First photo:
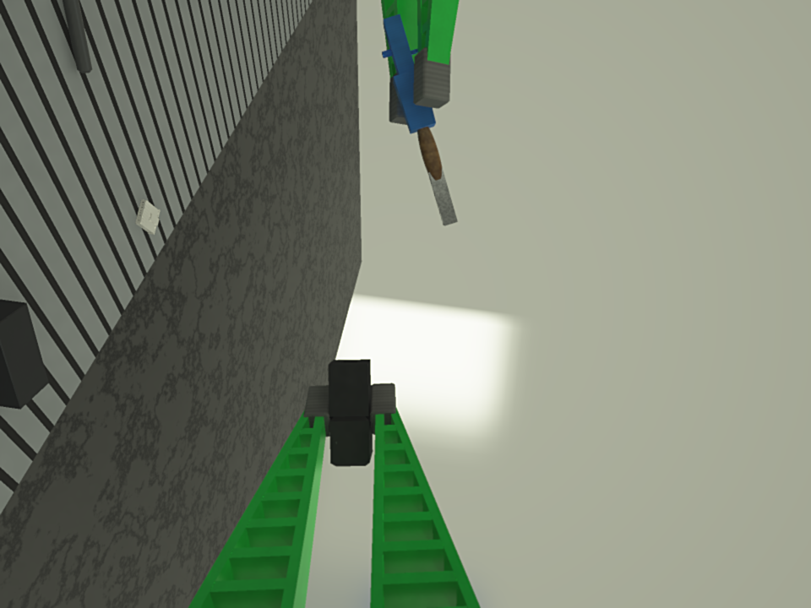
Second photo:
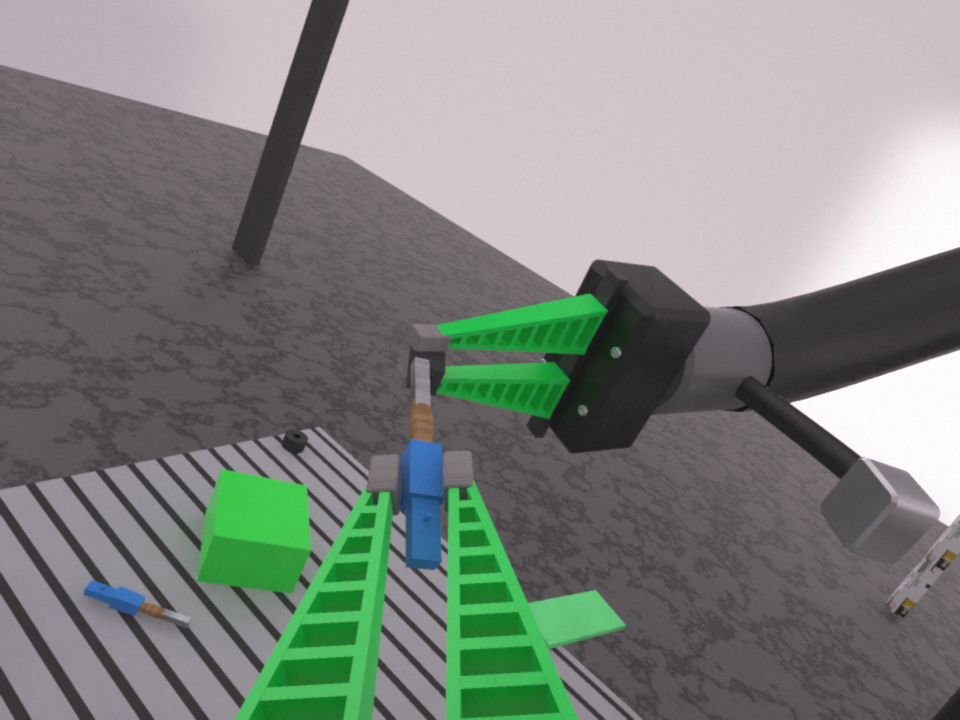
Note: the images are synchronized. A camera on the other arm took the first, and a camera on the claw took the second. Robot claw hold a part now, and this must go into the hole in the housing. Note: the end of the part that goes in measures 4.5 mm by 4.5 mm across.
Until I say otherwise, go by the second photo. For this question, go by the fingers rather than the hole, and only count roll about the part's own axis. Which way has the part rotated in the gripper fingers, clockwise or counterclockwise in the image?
Clockwise
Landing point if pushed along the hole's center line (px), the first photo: x=452, y=354

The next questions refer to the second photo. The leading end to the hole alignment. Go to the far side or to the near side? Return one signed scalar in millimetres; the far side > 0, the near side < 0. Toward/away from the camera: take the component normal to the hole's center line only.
34

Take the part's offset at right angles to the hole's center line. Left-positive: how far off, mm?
2 mm
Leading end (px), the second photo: x=419, y=363
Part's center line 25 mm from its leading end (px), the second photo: x=421, y=431
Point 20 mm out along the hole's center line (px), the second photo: x=424, y=411
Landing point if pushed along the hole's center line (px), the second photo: x=423, y=299
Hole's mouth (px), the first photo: x=350, y=361
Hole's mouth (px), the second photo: x=425, y=380
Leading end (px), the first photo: x=450, y=223

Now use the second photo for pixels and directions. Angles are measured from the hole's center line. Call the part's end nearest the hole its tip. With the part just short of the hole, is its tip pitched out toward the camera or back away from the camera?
Out toward the camera

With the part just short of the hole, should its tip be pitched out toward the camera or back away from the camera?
Back away from the camera
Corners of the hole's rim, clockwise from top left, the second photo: x=421, y=373, x=433, y=377, x=429, y=386, x=417, y=383
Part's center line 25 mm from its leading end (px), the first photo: x=428, y=147
